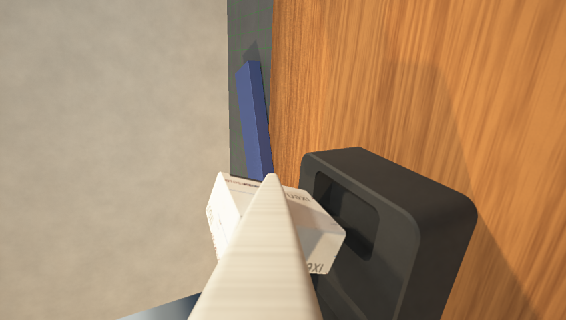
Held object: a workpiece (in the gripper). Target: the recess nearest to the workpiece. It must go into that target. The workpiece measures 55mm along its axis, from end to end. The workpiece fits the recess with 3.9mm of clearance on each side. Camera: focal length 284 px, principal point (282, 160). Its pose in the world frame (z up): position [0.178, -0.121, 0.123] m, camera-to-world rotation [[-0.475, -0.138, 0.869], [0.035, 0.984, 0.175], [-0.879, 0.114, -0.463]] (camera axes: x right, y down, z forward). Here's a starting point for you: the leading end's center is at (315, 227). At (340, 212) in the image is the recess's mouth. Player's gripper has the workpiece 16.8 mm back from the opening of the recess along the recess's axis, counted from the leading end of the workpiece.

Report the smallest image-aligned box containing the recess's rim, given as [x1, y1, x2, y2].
[310, 168, 381, 265]
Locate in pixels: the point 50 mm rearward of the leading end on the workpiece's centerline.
(230, 214)
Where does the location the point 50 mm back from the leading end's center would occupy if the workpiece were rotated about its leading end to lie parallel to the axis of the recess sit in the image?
(228, 251)
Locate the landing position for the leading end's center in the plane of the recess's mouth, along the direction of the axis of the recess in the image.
(339, 221)
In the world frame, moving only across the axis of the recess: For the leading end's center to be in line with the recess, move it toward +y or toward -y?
-y
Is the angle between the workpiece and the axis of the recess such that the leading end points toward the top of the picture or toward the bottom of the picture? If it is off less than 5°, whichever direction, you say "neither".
down
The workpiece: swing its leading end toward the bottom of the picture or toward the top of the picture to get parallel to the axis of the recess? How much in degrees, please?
up, 19°
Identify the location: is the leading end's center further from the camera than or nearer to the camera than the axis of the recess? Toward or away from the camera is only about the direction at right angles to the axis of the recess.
further
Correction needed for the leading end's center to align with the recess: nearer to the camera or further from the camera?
nearer
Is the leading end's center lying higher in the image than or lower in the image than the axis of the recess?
lower
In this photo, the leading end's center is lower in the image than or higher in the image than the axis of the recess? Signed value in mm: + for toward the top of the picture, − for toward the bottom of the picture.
-5
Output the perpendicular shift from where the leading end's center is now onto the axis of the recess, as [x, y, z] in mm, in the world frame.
[-1.0, -6.0, 0.0]
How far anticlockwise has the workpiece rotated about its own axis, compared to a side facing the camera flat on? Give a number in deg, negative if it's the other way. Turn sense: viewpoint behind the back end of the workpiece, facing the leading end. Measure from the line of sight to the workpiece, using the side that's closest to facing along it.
-28
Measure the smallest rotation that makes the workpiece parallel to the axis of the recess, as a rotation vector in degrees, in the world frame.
[-20, -3, 0]
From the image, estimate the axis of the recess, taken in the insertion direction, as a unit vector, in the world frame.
[0.00, 0.00, -1.00]
